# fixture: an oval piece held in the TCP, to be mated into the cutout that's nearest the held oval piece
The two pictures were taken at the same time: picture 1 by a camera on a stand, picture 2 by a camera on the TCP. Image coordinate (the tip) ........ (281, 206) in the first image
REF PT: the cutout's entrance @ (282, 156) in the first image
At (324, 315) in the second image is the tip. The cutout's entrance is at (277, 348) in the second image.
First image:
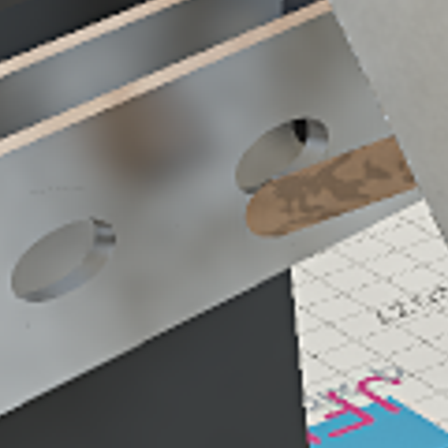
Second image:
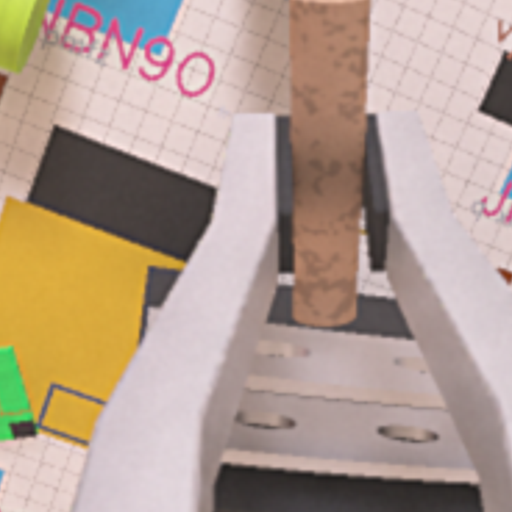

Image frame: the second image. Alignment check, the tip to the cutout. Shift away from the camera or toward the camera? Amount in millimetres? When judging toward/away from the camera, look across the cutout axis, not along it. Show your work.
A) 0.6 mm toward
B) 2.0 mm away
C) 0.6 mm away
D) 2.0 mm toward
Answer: The second image: tip at (324, 315), cutout at (277, 348)
The first image: tip at (281, 206), cutout at (282, 156)
Let g be the gap along the axis, d the offset away from the second image's camera, and s the offset to the right in the second image
s ≈ 7.3 mm
In the second image it looks 7.5 mm out along the axis: 0.92 g + 0.39 d - 0.01 s = 7.5
In the first image it looks 4.5 mm across the axis (down is positive): 0.93 d + 0.36 s = 4.5
Solving: g = 7.4 mm, d = 2.0 mm
Final answer: D
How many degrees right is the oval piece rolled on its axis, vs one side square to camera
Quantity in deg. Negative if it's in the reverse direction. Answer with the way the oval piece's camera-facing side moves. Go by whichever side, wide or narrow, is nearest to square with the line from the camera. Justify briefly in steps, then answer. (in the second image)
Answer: Across its tip, its midline runs from (294, 316) to (355, 314)
Square to the camera, that would run from (294, 315) to (355, 316)
So it's rolled about 3° right
Final answer: 3
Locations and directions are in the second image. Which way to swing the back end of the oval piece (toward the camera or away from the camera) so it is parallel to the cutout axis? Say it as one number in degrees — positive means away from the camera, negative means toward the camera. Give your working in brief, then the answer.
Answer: If it were straight, the oval piece would be seen about 69° from end-on
It's seen about 42° from end-on
Its back end leans 69 - 42 = 27° toward the camera, so its tip points away from the camera
Final answer: 27
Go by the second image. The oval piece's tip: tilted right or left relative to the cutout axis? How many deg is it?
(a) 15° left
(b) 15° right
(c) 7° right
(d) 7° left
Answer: c
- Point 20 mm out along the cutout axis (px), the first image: (434, 202)
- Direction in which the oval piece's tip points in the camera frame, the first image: [-0.74, 0.31, 0.60]
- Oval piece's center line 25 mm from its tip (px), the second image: (326, 212)
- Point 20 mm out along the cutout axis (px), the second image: (296, 245)
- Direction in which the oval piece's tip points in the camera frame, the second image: [0.00, 0.78, 0.63]
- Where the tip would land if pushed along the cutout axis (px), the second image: (317, 352)
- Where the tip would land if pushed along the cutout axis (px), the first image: (227, 189)
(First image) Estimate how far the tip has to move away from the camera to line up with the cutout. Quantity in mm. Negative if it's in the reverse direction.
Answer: 6.0
